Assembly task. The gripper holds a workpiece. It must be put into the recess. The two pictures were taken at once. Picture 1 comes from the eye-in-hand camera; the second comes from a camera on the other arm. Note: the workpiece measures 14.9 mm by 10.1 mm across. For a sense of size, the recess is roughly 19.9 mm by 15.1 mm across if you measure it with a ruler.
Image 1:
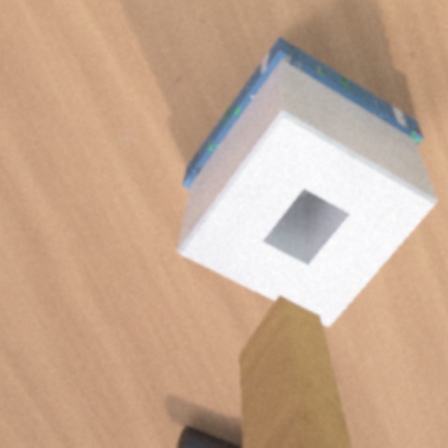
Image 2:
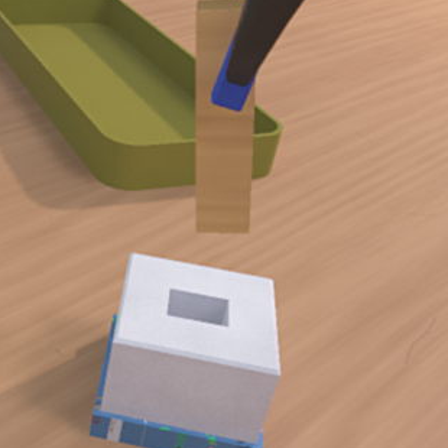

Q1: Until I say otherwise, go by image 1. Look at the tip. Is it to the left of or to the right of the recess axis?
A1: Left

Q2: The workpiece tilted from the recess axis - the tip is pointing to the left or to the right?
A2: Left

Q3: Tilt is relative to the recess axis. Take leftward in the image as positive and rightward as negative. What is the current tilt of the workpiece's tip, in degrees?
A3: 6°

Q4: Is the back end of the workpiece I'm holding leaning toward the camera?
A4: Yes.

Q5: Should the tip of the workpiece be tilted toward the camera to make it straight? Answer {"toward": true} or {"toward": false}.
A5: {"toward": true}

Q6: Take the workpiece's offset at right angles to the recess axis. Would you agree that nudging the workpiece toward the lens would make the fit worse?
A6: Yes

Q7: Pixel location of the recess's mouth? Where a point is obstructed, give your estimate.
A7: [306, 227]

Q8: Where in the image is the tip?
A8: [279, 334]

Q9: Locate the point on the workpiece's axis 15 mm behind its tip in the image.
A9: [287, 391]

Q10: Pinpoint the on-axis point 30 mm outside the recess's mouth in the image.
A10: [311, 321]

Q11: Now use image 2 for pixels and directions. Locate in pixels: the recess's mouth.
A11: [198, 307]

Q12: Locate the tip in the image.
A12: [222, 224]

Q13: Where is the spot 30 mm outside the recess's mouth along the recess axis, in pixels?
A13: [217, 230]

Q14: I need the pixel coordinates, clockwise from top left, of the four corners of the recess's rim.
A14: [169, 288], [229, 299], [229, 327], [166, 315]

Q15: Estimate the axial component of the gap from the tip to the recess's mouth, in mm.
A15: 37.6 mm

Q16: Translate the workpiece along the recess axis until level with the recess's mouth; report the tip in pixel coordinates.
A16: [197, 323]

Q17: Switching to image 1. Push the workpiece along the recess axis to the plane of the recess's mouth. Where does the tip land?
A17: [279, 213]
